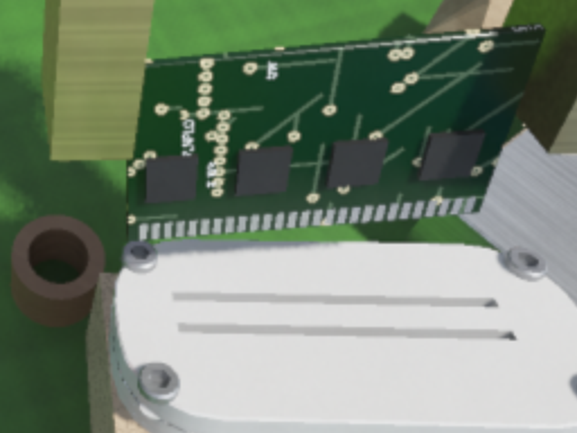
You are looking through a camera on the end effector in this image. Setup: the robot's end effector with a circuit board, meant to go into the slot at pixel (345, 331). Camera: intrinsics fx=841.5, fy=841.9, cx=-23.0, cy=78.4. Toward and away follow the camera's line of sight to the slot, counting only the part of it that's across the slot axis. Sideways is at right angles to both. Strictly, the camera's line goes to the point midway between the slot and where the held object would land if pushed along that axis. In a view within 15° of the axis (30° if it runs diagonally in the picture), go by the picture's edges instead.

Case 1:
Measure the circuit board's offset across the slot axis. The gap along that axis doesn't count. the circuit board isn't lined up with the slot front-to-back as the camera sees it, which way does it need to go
forward, toward the camera
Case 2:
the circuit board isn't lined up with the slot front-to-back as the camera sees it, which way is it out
back, away from the camera
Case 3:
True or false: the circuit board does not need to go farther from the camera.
True
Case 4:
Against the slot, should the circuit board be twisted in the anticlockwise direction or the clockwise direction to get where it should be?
clockwise
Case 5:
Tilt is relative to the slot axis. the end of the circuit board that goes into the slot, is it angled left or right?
right
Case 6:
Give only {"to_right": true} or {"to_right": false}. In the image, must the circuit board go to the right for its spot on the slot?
{"to_right": true}
